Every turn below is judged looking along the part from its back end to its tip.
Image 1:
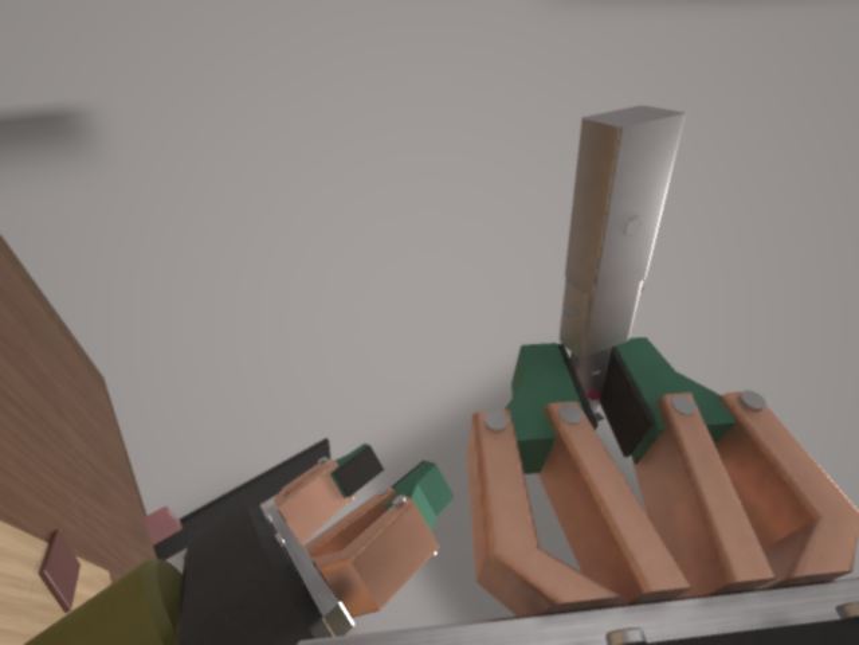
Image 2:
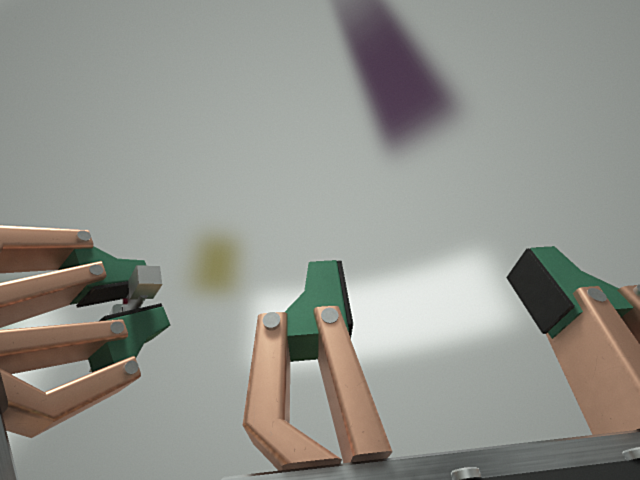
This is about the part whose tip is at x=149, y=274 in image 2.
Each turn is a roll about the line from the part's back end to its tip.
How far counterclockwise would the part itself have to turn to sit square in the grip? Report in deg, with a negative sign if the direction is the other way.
-16
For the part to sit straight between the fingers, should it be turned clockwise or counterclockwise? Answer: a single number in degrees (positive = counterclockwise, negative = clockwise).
-16
